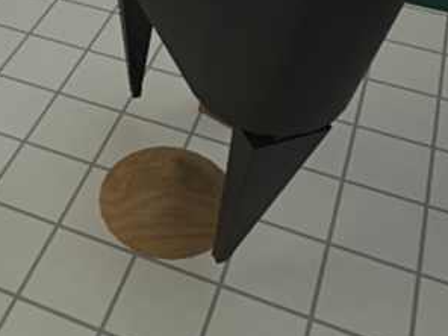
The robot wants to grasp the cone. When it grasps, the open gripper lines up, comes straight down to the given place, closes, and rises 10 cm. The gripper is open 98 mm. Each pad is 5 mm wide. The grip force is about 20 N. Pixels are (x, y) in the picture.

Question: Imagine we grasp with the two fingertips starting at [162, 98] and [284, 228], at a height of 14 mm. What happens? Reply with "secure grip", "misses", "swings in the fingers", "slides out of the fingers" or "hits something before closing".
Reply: misses
